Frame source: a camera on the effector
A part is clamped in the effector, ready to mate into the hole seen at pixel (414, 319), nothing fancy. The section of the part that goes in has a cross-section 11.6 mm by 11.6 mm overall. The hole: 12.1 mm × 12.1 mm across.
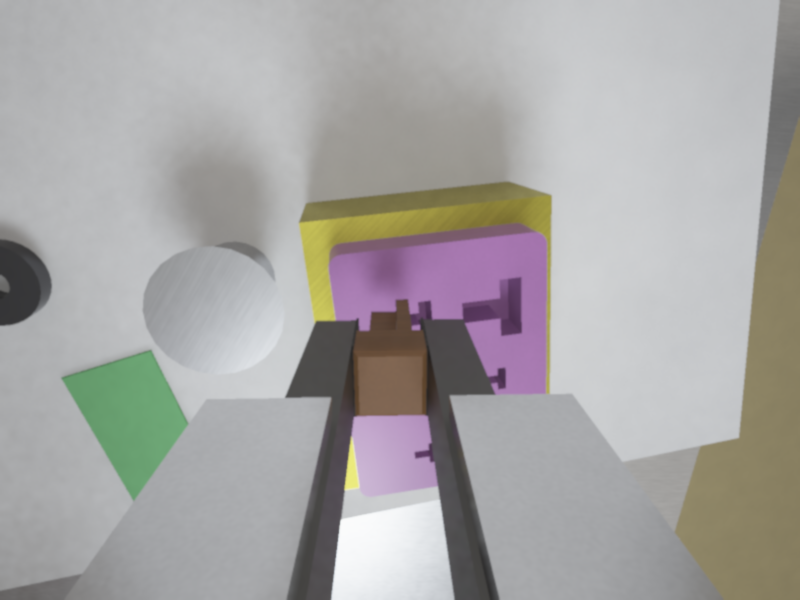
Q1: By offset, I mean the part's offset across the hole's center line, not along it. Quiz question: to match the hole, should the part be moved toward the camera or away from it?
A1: Away from it
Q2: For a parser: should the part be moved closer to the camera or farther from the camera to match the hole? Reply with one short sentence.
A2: It should be moved farther from the camera.
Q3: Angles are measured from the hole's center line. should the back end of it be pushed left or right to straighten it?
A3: right
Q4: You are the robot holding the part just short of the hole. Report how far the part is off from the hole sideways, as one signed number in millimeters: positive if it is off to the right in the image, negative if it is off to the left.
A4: -7.3 mm
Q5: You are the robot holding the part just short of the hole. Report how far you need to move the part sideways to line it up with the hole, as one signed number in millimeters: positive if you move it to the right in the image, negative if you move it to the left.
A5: +7.3 mm
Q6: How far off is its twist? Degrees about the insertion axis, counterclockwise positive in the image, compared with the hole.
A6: -5
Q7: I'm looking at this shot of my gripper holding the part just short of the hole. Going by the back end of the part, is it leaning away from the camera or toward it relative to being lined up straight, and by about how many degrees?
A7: Toward the camera, 3°
